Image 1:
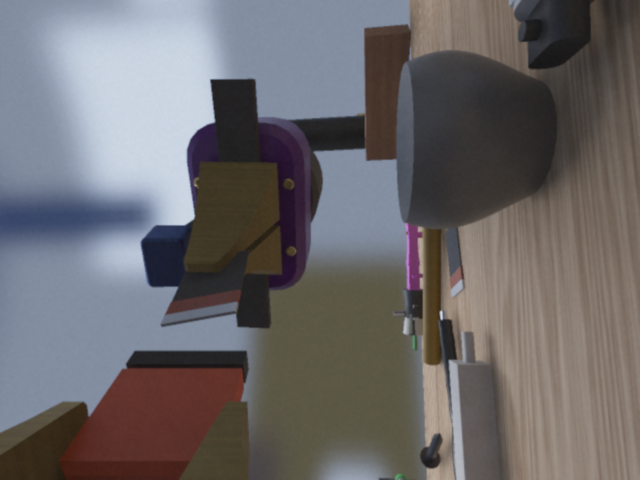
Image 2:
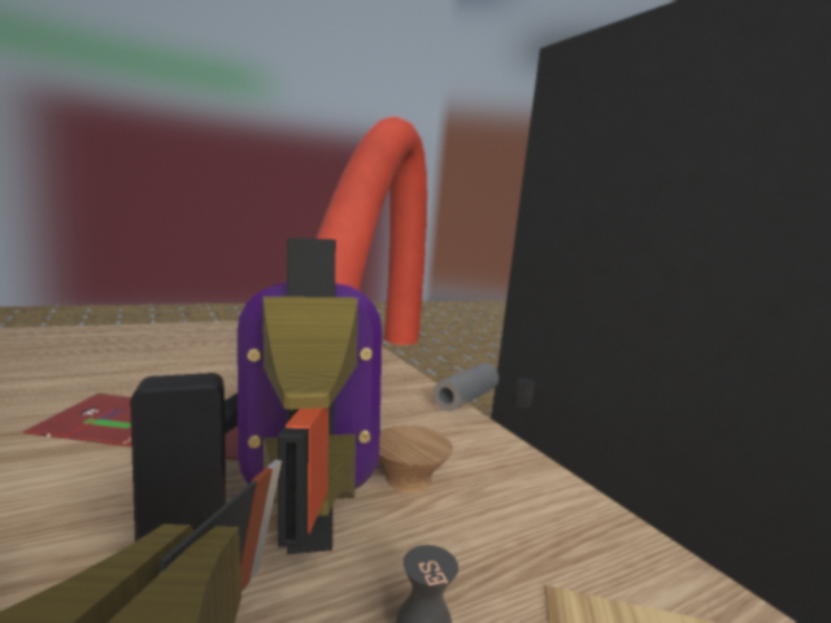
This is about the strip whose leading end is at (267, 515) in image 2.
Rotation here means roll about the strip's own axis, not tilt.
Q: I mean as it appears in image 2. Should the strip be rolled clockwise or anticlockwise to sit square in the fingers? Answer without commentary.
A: anticlockwise
